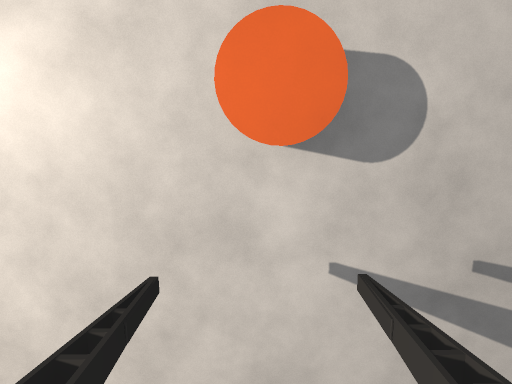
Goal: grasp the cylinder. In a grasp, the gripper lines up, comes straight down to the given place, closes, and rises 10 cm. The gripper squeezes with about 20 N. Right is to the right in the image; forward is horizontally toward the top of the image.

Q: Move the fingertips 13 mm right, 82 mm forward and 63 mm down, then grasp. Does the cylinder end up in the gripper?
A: Yes

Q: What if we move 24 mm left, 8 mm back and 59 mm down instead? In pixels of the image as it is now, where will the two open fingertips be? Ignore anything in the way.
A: (150, 251) and (288, 249)

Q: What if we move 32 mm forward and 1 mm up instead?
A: (154, 214) and (362, 211)
